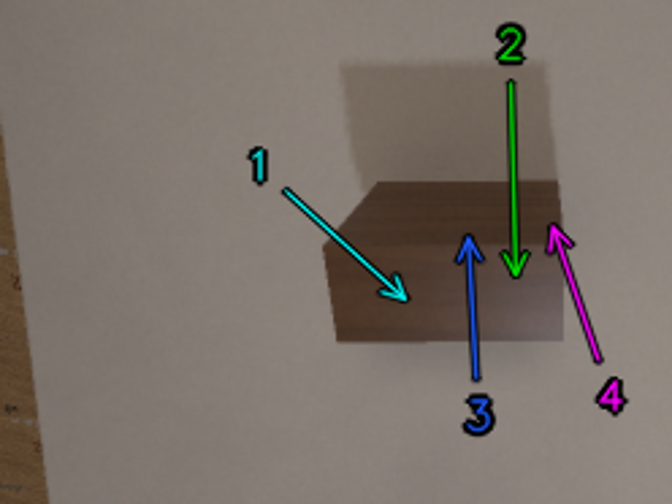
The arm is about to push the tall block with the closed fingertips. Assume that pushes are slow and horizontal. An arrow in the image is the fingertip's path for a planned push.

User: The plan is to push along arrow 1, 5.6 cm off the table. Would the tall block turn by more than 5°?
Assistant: Yes
